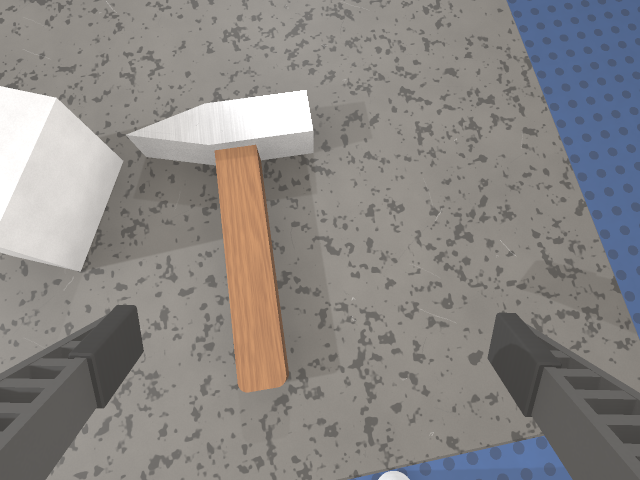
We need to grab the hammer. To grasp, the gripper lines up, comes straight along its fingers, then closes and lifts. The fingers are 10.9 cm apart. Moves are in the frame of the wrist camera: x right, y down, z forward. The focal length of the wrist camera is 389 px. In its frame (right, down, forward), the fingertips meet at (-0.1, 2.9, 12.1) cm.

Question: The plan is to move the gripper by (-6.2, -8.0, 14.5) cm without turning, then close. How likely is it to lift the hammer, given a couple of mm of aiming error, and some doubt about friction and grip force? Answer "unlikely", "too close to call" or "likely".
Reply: likely
